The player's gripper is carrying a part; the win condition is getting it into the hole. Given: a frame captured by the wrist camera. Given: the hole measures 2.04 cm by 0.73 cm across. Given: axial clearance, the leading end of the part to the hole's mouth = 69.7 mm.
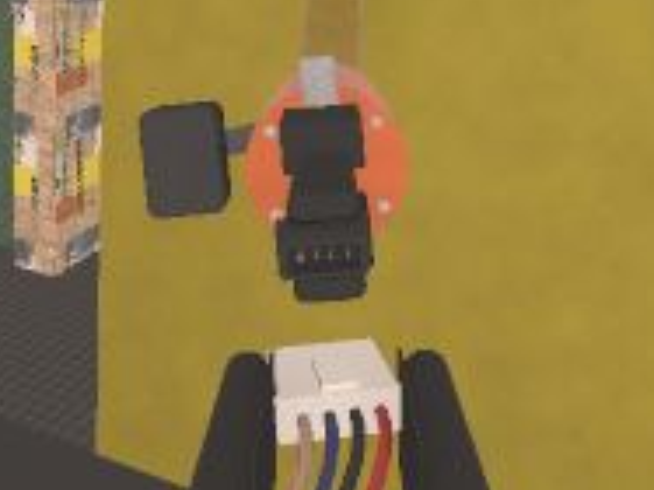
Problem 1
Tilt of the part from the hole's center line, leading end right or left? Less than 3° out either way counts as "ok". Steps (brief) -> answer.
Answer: Leading end at (321, 360)
20 mm back along its center line: (339, 406)
If it were straight, that would be at (319, 408)
The difference has a component of 19.5 px right
At about 6.13 px/mm, that's 19.5 / 6.13 = 3.2 mm
Its back end leans asin(3.2 / 20) = 9° that way, so its leading end points left
Answer: left
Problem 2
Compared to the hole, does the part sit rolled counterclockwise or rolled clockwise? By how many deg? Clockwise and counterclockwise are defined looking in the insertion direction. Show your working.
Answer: Across its leading end, its midline runs from (267, 366) to (373, 355)
Matched to the hole, that would run from (268, 368) to (373, 353)
So it's rolled about 2° clockwise
Answer: 2° clockwise
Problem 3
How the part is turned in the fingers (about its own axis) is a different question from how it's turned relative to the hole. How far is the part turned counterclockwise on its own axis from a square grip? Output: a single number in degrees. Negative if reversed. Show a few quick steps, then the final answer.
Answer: Across its leading end, its midline runs from (267, 366) to (373, 355)
Square in the fingers, that would run from (267, 364) to (373, 357)
So it's rolled about 2° counterclockwise
Answer: +2
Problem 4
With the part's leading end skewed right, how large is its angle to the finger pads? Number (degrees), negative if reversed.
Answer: -9
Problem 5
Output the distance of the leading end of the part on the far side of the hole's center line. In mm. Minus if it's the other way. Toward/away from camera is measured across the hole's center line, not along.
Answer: +0.1
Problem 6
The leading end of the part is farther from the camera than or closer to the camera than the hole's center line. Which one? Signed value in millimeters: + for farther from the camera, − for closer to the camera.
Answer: +0.1
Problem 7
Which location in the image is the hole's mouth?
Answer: (323, 258)
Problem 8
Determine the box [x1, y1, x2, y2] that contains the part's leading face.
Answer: [266, 337, 374, 384]
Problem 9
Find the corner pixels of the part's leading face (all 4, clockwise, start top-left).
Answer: (266, 348), (372, 337), (374, 373), (268, 384)
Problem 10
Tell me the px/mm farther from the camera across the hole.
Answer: 3.8
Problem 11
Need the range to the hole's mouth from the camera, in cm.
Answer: 24.2 cm
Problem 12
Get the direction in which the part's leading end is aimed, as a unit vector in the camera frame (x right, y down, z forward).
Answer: [-0.14, 0.00, 0.99]
